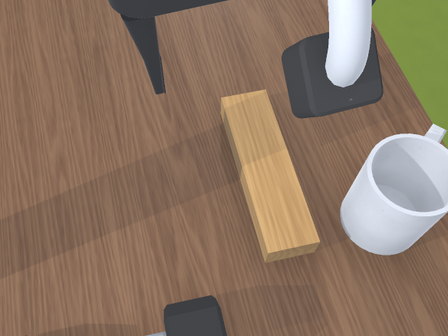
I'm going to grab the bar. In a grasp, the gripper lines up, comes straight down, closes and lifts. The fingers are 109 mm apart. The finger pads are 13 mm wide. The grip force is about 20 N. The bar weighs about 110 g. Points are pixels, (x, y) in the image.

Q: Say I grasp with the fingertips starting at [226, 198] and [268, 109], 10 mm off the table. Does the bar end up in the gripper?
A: No.
